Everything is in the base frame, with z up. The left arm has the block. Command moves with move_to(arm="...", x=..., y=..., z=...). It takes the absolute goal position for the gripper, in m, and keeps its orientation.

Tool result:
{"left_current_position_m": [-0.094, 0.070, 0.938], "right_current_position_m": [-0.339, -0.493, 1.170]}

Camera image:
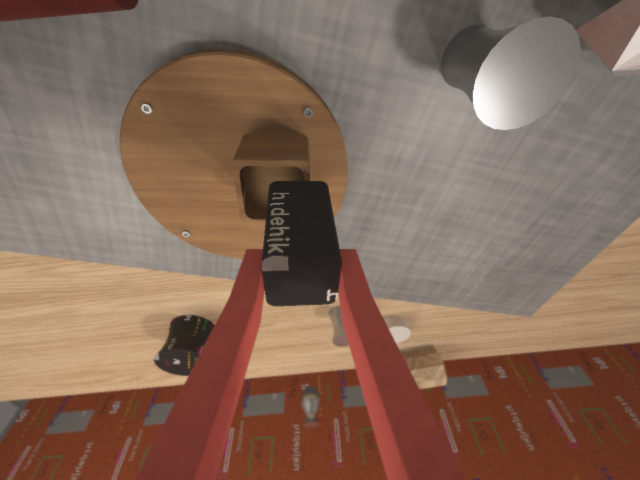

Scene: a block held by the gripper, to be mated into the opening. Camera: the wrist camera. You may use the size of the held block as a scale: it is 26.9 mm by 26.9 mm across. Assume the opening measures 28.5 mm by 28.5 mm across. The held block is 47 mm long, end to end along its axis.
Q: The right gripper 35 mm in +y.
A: move_to(arm="right", x=-0.339, y=-0.458, z=1.170)
